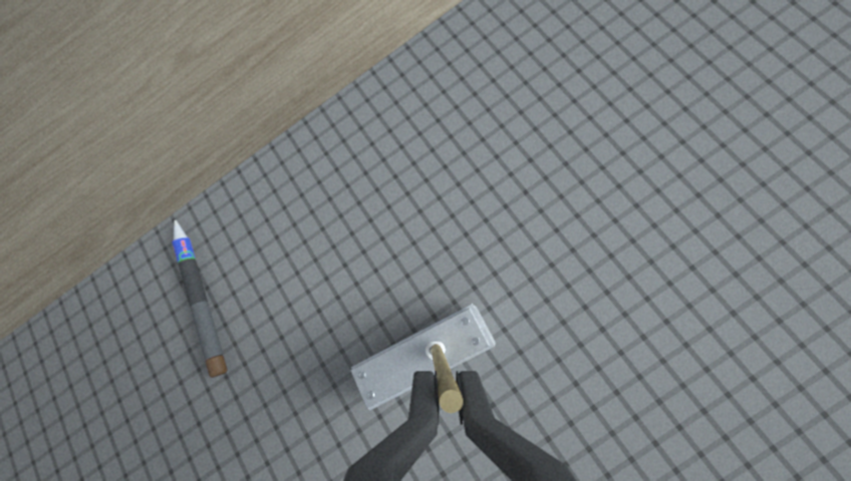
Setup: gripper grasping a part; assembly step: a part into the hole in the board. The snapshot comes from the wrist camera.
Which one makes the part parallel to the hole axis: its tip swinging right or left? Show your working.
Tip at (436, 348)
50 mm back along its center line: (443, 375)
If it were straight, that would be at (417, 355)
The difference has a component of 25.7 px right
At about 2.34 px/mm, that's 25.7 / 2.34 = 11.0 mm
Its tail end leans asin(11.0 / 50) = 13° that way, so its tip points left
Answer: right
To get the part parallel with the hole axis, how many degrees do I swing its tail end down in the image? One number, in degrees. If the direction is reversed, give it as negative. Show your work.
Tip at (436, 348)
50 mm back along its center line: (443, 375)
If it were straight, that would be at (417, 355)
The difference has a component of 20.3 px down in the image
At about 2.47 px/mm, that's 20.3 / 2.47 = 8.2 mm
Its tail end leans asin(8.2 / 50) = 9° that way, so its tip points up in the image
Answer: -9
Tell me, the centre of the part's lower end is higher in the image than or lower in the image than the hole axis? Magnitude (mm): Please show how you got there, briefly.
Tip at (436, 348), hole at (434, 350)
Gap along the axis ≈ 0.8 mm
Pushed straight in, it lands at (436, 348)
Its miss has a component of 2.4 px up in the image
Scale that way ≈ 1.89 px/mm
Offset = 2.4 / 1.89 = 1.3 mm
Answer: 1.3 mm higher
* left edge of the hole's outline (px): (428, 350)
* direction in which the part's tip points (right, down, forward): [-0.04, 0.04, 1.00]
